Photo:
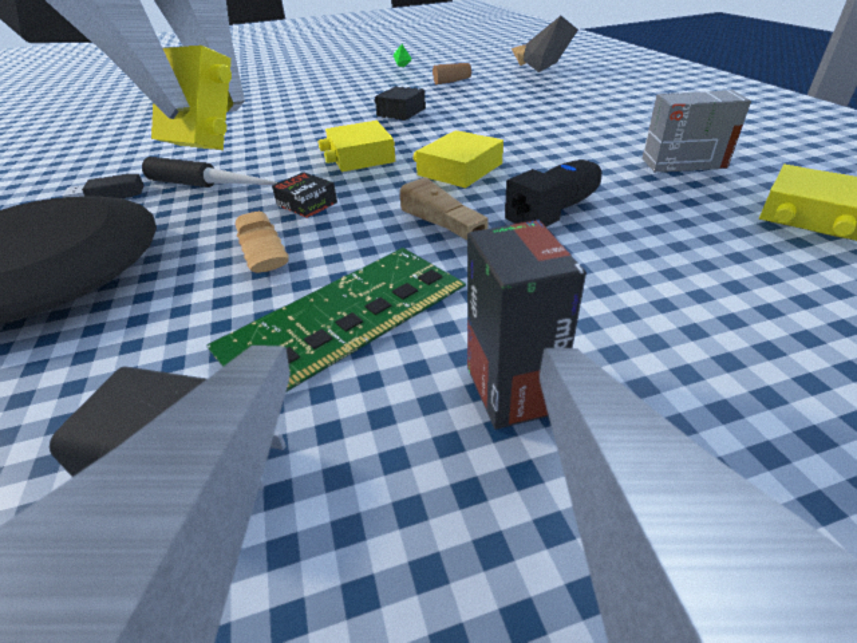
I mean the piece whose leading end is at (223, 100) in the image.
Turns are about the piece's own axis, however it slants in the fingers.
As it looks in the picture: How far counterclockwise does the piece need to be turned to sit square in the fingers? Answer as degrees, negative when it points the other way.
21
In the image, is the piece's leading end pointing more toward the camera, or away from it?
toward
